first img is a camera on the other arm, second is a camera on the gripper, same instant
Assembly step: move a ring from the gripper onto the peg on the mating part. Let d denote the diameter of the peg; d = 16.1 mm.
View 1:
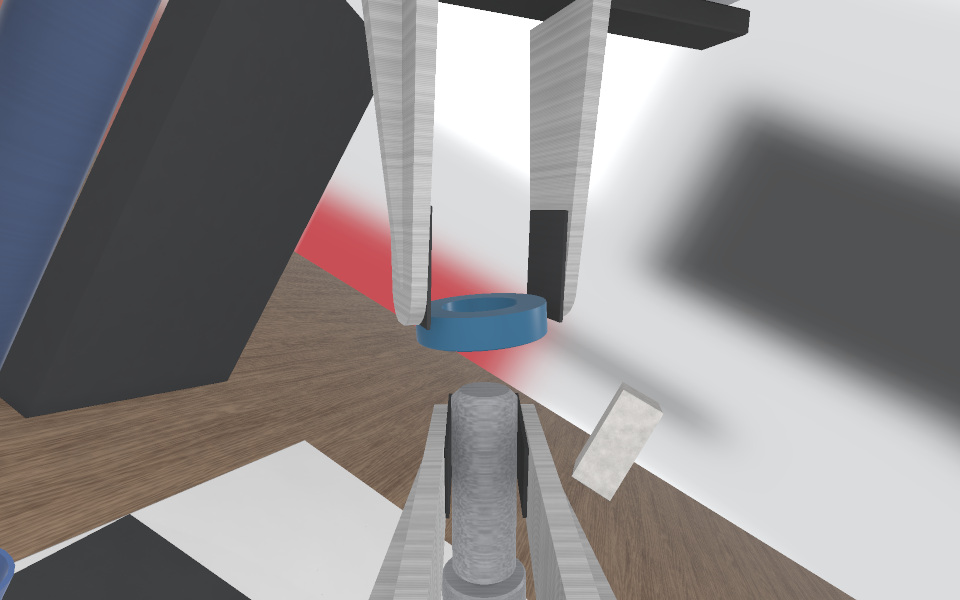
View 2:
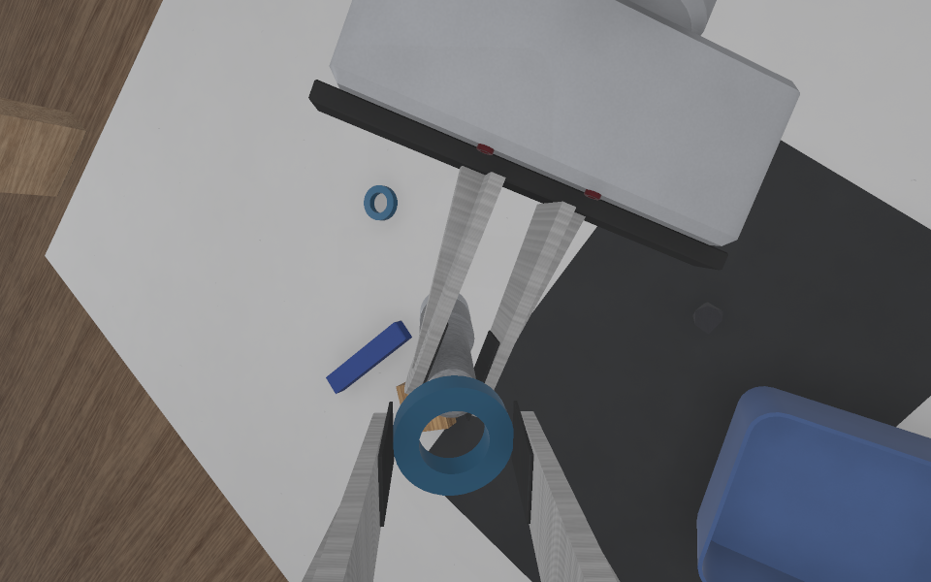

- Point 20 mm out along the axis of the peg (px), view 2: [454, 432]
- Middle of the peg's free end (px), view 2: [451, 396]
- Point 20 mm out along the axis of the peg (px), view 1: [484, 307]
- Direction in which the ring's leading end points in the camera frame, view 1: [0.07, 0.98, 0.17]

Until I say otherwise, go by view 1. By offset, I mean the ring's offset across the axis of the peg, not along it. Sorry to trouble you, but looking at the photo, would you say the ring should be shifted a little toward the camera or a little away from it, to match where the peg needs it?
toward

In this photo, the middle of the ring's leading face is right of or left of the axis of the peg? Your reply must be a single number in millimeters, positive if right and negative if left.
-0.6

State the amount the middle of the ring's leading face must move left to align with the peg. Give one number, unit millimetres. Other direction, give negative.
-0.6
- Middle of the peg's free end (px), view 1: [484, 389]
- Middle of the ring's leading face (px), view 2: [451, 428]

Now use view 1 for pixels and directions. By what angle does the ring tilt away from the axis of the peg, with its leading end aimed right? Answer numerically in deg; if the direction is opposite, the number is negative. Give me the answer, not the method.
4

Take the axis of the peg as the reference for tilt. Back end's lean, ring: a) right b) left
b
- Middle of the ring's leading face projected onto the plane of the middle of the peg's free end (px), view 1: [482, 385]
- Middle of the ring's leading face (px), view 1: [482, 334]
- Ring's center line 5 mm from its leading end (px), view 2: [453, 438]

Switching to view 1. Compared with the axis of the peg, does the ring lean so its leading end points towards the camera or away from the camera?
Away

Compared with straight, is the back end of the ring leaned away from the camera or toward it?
Toward the camera
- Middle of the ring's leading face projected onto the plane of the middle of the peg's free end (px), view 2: [449, 405]

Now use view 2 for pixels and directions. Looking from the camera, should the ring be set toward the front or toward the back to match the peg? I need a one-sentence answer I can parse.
It should be set toward the front.

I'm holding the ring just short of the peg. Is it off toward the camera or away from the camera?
It's off away from the camera.
